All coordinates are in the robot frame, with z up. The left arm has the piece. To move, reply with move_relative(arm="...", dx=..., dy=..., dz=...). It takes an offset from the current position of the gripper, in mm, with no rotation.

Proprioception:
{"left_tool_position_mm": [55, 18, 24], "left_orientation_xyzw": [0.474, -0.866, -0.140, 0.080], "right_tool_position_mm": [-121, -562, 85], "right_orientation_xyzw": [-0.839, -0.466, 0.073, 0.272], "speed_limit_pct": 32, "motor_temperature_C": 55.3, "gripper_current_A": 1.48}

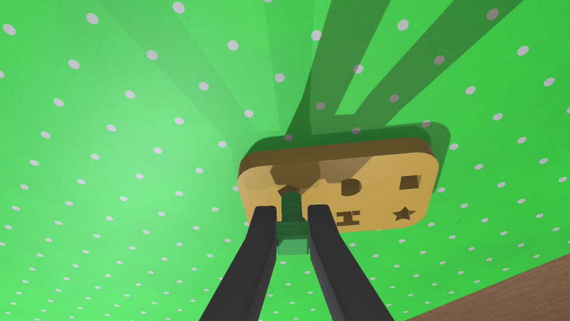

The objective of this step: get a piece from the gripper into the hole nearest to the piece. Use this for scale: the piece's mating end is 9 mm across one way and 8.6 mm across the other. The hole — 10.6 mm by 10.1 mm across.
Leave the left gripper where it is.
move_relative(arm="left", dx=0, dy=0, dz=0)

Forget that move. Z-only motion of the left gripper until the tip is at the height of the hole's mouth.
move_relative(arm="left", dx=0, dy=0, dz=-1)
